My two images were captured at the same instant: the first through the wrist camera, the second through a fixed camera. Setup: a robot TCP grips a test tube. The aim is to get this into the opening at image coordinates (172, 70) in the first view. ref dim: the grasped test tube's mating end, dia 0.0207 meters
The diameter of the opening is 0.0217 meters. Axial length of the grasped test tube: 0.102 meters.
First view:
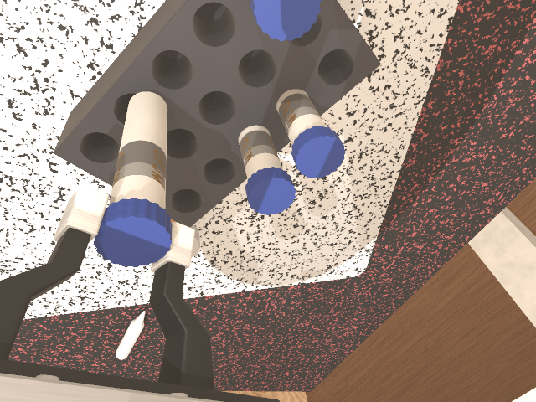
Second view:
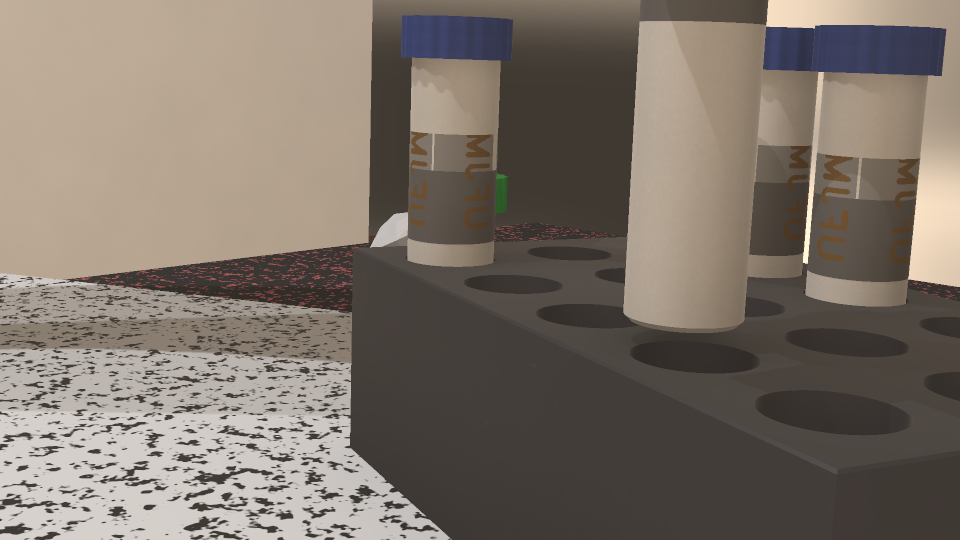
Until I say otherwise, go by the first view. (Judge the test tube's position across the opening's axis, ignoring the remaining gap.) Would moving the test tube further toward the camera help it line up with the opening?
Yes
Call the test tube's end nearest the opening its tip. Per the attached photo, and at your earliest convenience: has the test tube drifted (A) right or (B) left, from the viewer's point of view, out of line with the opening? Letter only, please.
B
